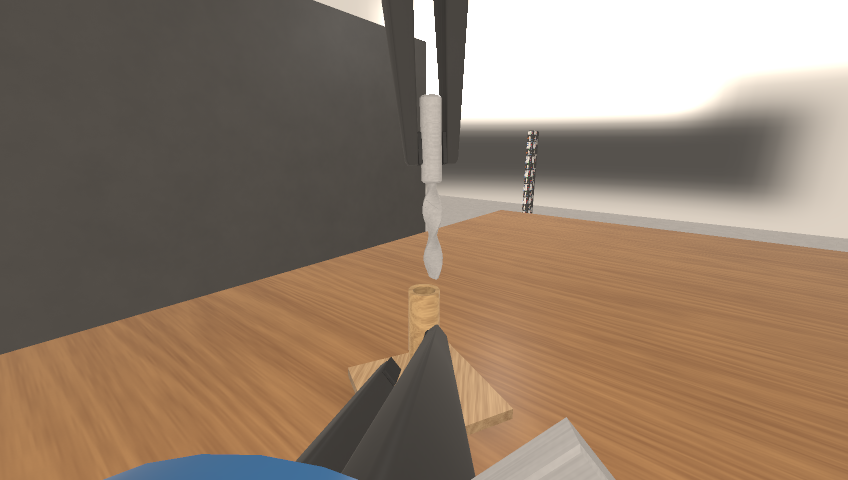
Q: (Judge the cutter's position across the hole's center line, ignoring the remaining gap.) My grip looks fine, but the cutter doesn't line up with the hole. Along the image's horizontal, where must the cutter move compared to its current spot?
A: To the left of it.

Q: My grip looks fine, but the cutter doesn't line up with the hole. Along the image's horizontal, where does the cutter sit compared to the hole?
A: To the right of it.

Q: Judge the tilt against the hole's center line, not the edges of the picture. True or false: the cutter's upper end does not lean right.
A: true

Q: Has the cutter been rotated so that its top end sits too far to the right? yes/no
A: no

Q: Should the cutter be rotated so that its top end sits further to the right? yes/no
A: yes

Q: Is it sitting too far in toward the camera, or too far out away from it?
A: Too far in toward the camera

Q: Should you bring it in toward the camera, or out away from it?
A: Out away from it

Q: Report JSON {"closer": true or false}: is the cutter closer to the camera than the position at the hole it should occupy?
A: {"closer": true}
